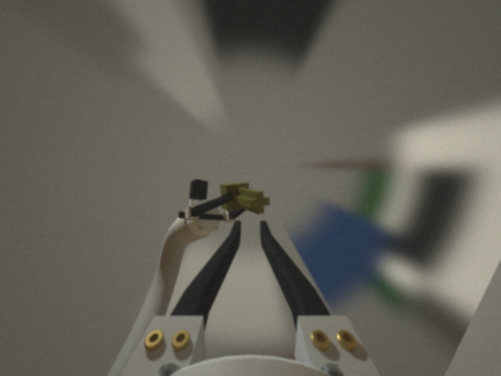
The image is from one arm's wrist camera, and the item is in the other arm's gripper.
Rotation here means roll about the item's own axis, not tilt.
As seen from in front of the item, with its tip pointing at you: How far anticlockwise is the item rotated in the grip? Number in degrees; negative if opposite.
+16.4
